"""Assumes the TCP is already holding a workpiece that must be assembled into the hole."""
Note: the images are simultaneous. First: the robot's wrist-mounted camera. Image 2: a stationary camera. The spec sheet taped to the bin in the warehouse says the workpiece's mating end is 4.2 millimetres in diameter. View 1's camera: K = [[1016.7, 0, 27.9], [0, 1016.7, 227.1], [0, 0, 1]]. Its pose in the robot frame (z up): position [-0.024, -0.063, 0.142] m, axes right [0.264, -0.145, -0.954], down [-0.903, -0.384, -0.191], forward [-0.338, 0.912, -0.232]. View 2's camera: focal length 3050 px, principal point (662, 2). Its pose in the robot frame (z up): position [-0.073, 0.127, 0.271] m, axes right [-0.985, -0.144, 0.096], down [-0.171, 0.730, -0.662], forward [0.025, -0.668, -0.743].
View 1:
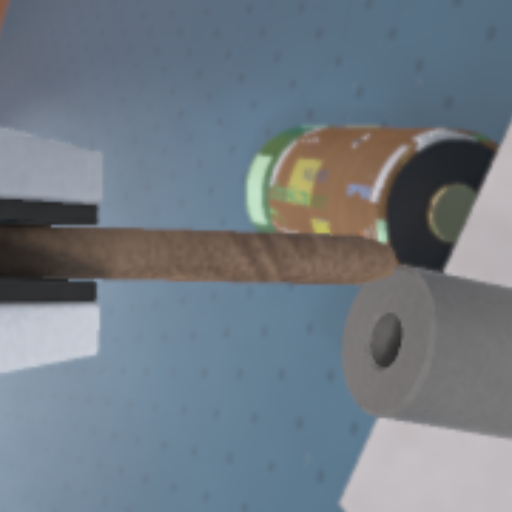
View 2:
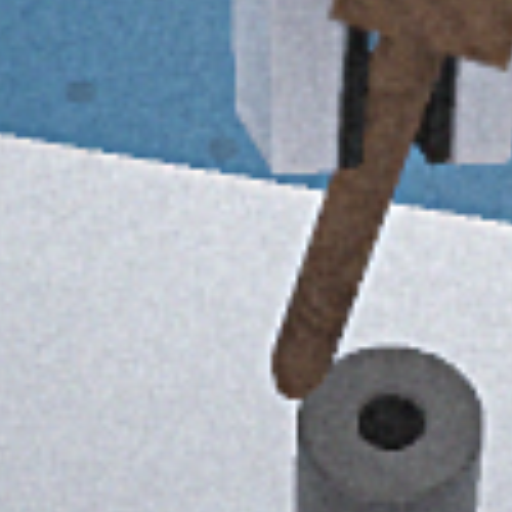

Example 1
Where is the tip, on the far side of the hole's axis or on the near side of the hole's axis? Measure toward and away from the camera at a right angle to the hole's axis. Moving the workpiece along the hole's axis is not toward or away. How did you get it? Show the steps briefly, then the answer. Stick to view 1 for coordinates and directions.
View 1: tip at (386, 260), hole at (382, 339)
View 2: tip at (293, 382), hole at (391, 419)
Let g be the gap along the axis, d the offset away from view 1's camera, and s the offset downward in view 1
s ≈ -6.5 mm
In view 1 it looks 0.7 mm out along the axis: 0.84 g + 0.55 d + 0.02 s = 0.7
In view 2 it looks 2.2 mm out along the axis: 0.56 g - 0.82 d + 0.16 s = 2.2
Solving: g = 2.5 mm, d = -2.3 mm
Final answer: near side

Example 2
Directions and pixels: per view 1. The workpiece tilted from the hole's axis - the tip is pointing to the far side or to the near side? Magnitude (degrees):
4° to the near side

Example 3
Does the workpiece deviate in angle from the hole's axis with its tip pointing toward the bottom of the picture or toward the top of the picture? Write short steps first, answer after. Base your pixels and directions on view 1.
Tip at (386, 260)
30 mm back along its center line: (29, 251)
If it were straight, that would be at (42, 188)
The difference has a component of 64.2 px toward the bottom of the picture
At about 12.97 px/mm, that's 64.2 / 12.97 = 4.9 mm
Its rear end leans asin(4.9 / 30) = 9° that way, so its tip points toward the top of the picture
Final answer: up
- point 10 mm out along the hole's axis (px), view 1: (277, 319)
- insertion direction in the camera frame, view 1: [0.95, 0.19, 0.23]
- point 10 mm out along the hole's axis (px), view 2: (395, 336)
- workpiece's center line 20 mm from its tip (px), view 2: (349, 222)
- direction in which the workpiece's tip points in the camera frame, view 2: [-0.27, 0.61, 0.74]
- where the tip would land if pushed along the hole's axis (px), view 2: (293, 403)
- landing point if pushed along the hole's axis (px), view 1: (413, 266)
